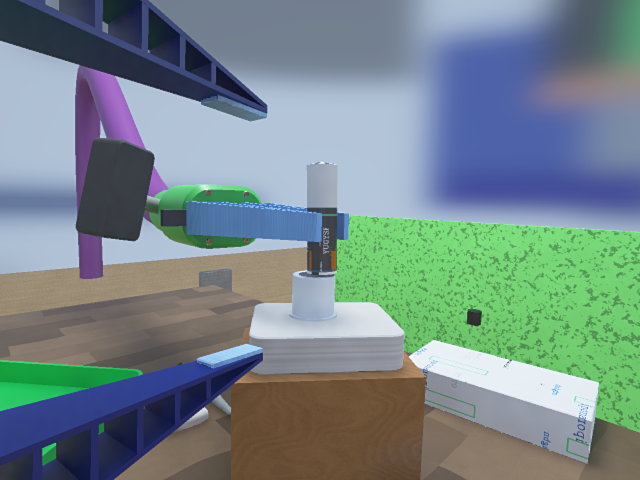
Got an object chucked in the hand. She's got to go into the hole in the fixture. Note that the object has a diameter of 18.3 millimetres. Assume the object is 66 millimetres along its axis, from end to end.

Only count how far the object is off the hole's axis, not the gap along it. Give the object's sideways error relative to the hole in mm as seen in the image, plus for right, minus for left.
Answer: +4.9 mm
